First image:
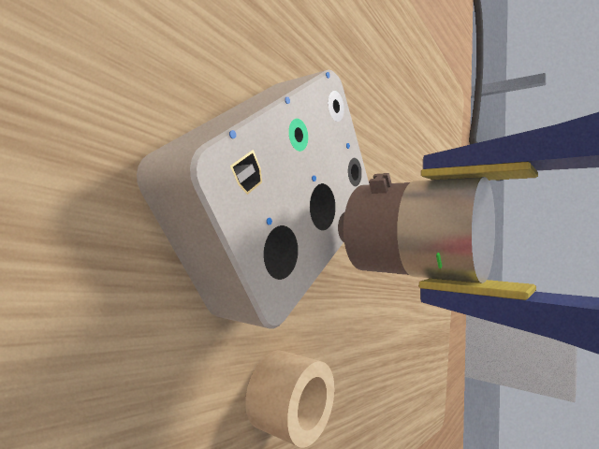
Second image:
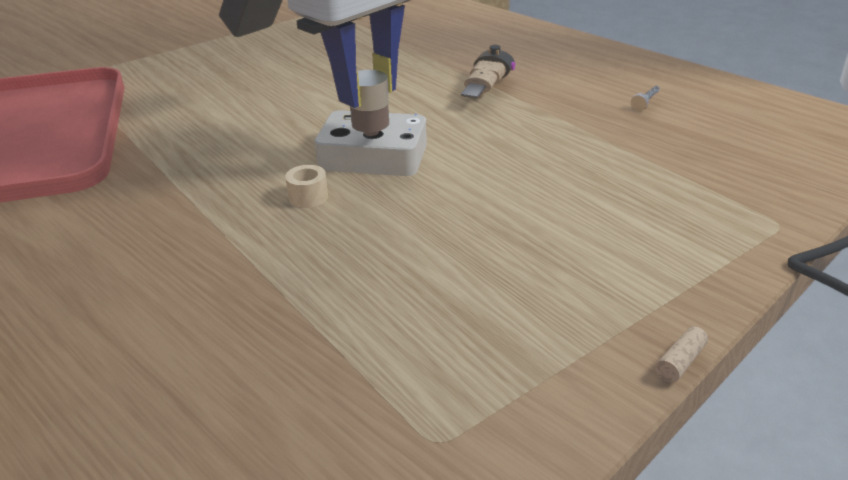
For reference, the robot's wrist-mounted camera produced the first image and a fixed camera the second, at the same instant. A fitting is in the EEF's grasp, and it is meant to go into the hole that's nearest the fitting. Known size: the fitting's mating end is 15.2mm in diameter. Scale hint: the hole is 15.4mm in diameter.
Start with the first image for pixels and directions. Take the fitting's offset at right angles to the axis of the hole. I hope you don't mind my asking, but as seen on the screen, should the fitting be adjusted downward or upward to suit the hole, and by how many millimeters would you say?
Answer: Upward, 6.6 mm

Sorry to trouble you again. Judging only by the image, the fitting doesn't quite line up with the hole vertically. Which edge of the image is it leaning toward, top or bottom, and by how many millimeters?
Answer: Bottom, 6.6 mm

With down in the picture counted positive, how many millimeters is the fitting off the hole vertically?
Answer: 6.6 mm

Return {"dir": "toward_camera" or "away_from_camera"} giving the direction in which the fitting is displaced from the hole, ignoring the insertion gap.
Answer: {"dir": "away_from_camera"}

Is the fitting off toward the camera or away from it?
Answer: away
